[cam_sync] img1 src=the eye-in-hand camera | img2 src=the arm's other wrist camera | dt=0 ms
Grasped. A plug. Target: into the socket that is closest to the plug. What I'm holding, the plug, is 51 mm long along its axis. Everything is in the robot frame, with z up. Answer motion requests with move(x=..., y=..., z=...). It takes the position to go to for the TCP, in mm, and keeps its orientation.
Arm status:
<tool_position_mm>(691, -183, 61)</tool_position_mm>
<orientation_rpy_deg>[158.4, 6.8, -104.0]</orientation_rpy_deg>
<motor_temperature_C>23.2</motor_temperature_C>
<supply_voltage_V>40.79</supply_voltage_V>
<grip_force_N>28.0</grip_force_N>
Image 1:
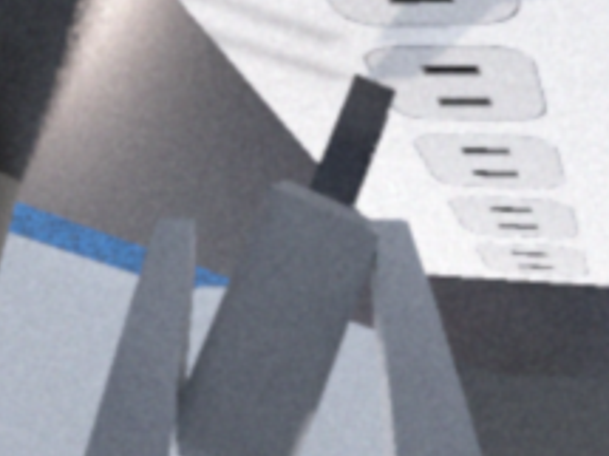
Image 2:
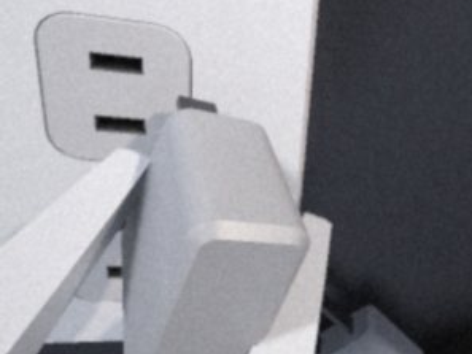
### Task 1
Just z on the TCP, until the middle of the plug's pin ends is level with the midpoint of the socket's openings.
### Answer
move(x=691, y=-183, z=58)
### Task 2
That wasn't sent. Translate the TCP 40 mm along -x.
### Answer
move(x=651, y=-183, z=61)
